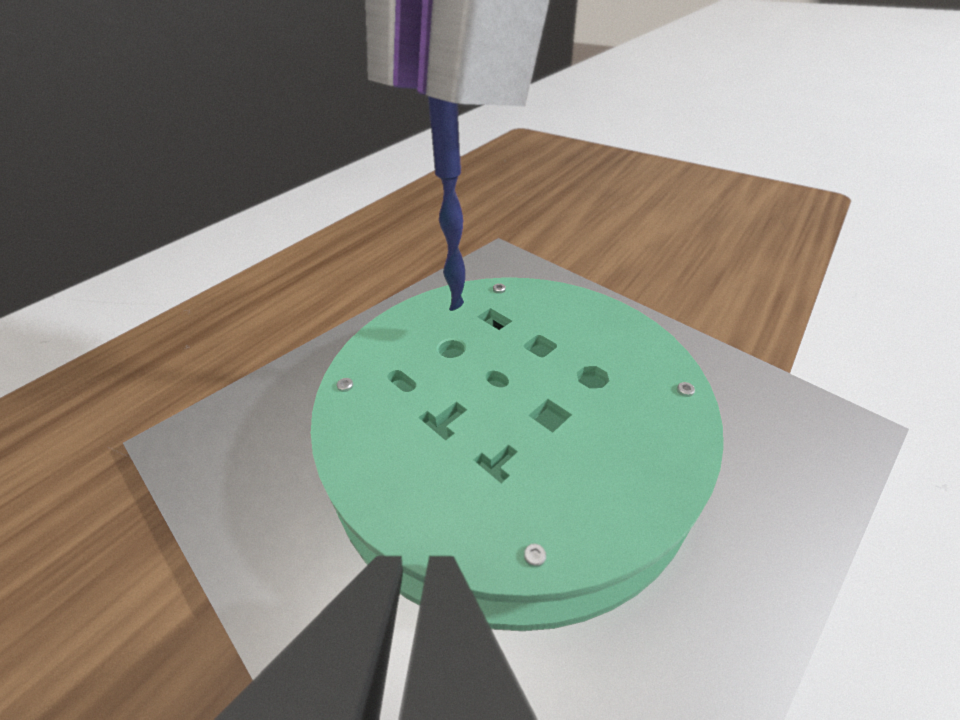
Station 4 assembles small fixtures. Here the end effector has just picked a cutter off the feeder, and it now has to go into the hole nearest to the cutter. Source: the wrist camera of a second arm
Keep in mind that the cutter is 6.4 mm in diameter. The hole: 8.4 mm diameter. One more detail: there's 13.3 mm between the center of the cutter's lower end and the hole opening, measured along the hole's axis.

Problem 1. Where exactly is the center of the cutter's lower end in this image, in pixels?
(456, 305)
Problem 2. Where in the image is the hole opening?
(451, 347)
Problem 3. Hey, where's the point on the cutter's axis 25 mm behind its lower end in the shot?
(451, 229)
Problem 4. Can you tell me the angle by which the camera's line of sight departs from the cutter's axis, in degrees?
53°
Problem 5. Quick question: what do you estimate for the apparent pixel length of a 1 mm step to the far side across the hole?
2.1
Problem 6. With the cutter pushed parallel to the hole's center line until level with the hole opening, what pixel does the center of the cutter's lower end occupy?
(459, 338)
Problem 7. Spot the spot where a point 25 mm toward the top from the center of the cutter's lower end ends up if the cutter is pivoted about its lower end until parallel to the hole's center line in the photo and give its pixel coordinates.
(450, 230)
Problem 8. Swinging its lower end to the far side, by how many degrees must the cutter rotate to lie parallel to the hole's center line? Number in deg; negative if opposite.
0
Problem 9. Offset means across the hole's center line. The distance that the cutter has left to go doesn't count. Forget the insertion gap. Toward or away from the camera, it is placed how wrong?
Too far away from the camera
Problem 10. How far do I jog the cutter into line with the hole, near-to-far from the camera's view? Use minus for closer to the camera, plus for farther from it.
-4.1 mm
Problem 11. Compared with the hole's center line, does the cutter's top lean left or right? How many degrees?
0°
